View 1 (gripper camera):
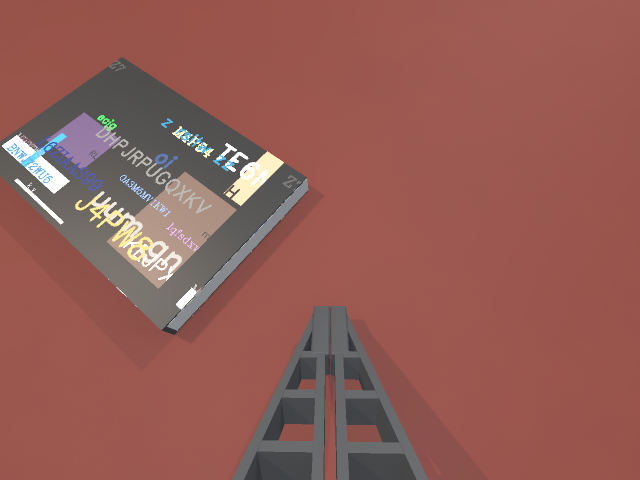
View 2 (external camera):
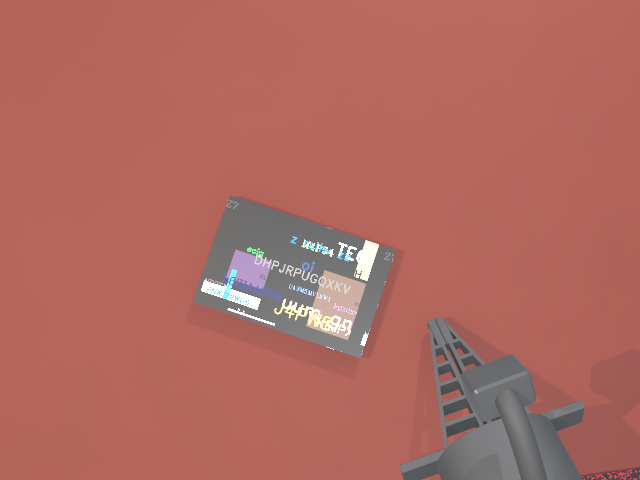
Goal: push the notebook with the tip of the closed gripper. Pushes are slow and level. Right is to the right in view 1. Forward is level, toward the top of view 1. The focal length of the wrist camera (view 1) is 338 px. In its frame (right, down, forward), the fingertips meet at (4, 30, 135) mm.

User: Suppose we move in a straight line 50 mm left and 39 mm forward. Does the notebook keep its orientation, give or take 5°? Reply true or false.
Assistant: true

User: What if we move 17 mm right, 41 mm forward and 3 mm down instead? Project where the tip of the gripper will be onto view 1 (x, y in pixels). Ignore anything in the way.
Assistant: (366, 226)
